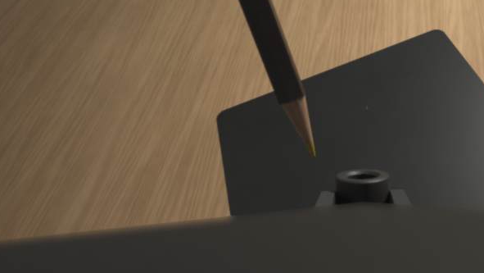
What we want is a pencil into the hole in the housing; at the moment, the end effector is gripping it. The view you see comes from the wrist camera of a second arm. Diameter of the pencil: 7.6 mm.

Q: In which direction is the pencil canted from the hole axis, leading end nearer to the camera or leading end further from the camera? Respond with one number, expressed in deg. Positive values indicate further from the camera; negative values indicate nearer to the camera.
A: 8.8

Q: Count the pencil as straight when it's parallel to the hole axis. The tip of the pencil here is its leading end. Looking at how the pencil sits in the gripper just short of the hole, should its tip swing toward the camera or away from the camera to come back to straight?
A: Its tip should swing 8.8° toward the camera.

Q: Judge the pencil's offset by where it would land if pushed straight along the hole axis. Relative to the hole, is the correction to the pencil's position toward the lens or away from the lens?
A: Away from the lens

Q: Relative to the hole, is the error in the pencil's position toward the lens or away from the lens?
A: Toward the lens

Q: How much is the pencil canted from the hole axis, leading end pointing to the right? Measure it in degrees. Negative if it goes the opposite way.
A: 16.4

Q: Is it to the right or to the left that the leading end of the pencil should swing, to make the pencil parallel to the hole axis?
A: Left

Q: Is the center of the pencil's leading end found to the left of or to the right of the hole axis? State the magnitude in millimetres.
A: 12.9 mm left

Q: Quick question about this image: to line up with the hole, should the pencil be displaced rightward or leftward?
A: It should be displaced rightward.

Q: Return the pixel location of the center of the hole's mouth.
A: [362, 174]

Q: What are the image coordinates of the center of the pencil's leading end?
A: [314, 156]

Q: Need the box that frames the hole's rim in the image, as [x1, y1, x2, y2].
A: [346, 171, 377, 178]

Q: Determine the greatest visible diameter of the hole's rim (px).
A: 31

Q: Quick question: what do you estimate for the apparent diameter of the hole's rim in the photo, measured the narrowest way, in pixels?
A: 7

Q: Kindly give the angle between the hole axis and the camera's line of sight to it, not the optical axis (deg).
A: 76.5

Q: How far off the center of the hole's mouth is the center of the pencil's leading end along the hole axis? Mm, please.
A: 6.6 mm

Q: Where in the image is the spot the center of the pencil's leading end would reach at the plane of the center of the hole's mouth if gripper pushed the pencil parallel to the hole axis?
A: [315, 180]
